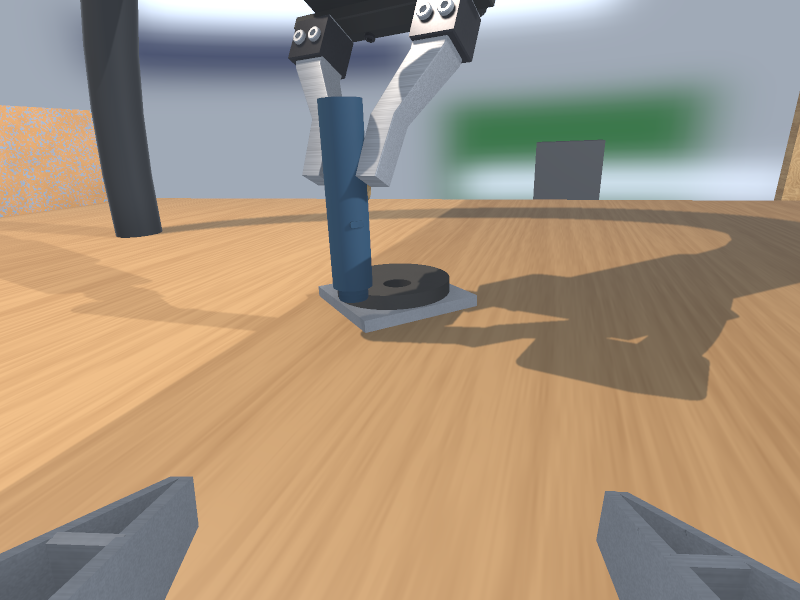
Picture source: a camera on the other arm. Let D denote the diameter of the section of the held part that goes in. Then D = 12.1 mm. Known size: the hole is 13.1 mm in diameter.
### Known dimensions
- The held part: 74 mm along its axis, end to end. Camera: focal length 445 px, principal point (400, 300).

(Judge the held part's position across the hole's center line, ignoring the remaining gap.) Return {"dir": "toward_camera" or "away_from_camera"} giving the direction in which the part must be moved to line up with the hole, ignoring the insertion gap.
{"dir": "away_from_camera"}
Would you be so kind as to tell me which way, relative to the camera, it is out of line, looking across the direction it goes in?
Toward the camera
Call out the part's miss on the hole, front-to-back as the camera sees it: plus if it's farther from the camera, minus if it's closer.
-29 mm
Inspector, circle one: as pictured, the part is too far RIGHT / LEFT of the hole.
Left
